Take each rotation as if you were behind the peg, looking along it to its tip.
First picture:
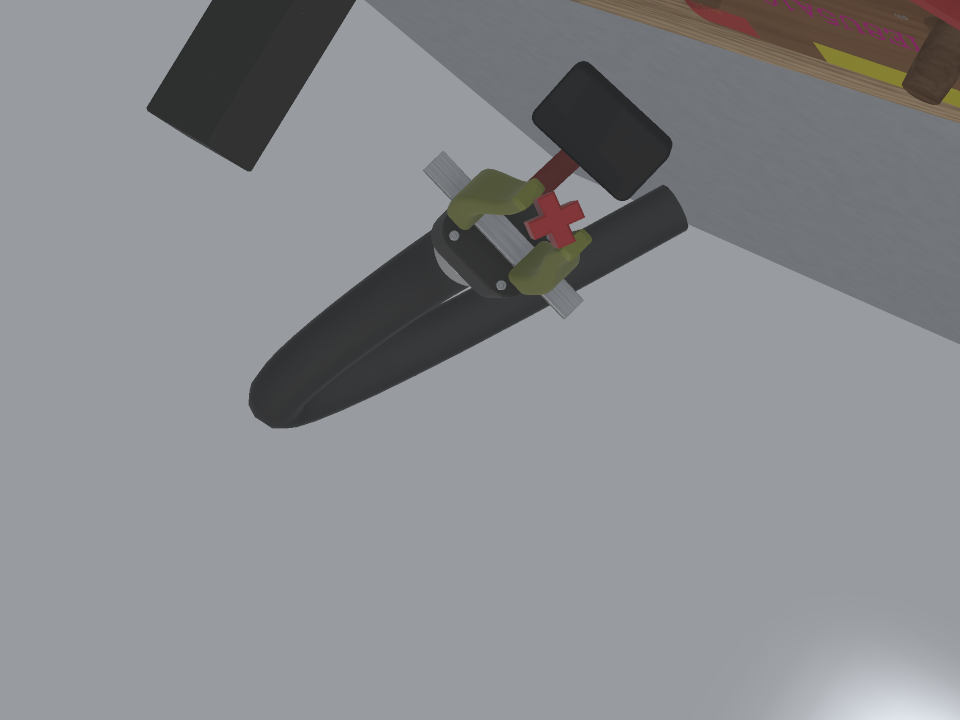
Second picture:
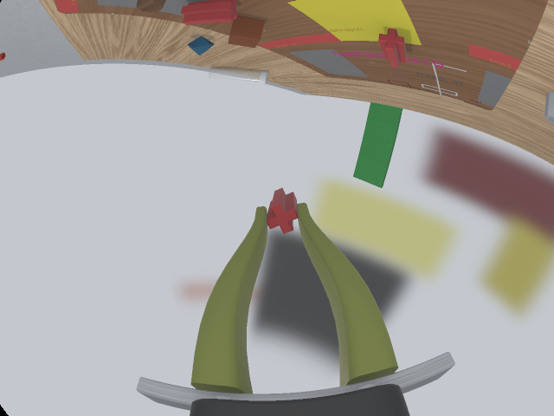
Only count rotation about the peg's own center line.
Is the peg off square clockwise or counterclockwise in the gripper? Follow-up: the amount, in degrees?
Counterclockwise, 19°
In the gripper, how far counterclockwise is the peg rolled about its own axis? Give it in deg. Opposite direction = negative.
19
